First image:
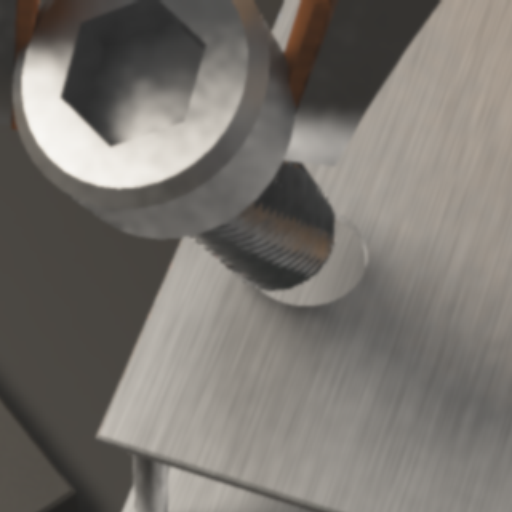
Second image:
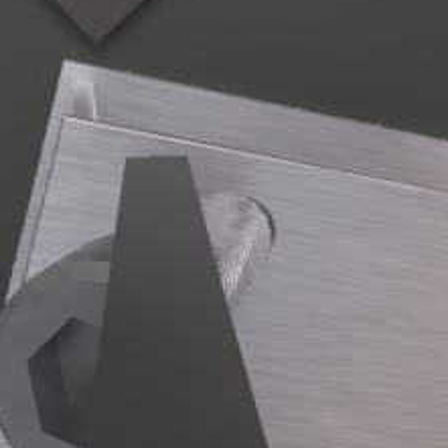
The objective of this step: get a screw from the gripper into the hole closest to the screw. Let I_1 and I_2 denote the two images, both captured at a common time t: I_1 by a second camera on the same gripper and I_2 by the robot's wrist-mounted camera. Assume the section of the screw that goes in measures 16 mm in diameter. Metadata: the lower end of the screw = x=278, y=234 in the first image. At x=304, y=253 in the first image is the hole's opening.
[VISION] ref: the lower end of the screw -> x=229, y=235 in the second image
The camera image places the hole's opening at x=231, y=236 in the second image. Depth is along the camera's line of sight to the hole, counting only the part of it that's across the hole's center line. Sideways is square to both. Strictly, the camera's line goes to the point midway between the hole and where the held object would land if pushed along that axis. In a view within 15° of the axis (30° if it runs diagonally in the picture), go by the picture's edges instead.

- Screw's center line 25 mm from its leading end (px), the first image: x=236, y=187
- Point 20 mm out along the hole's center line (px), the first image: x=317, y=160
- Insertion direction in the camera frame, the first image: [0.08, 0.45, 0.89]
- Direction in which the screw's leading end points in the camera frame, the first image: [0.35, 0.07, 0.93]
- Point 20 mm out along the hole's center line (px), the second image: x=254, y=294
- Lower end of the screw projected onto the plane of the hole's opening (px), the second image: x=223, y=219
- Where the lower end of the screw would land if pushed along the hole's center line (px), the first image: x=275, y=262

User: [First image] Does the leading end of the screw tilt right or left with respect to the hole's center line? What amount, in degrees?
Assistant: 12° right

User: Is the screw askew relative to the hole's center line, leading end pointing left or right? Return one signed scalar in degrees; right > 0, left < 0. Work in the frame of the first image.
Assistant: 12

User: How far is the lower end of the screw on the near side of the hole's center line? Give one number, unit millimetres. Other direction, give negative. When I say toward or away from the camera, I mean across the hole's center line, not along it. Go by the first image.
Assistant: 2

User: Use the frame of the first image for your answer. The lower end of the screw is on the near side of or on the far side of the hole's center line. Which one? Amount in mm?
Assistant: 2 mm to the near side

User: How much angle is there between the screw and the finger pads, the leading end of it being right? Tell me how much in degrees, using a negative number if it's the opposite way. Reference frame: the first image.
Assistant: 21

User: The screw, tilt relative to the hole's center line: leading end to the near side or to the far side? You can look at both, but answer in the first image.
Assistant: Far side

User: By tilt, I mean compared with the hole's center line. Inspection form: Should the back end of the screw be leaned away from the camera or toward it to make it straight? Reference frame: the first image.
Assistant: The back end should be leaned 24° away from the camera.

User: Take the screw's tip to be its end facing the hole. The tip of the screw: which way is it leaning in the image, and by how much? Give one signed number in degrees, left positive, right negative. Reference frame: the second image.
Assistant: -16°

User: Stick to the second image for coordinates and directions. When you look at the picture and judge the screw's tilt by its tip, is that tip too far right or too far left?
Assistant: The tip is too far right.
